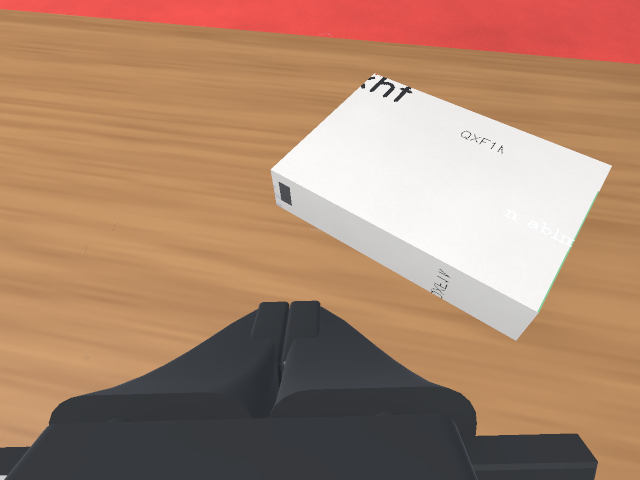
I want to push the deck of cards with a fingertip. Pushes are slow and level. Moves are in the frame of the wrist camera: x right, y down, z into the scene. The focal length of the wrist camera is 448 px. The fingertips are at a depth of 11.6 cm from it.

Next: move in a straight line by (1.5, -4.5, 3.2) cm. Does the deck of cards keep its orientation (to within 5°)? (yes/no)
no

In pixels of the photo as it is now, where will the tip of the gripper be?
(341, 163)

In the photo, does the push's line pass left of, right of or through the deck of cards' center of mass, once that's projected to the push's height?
Left of it
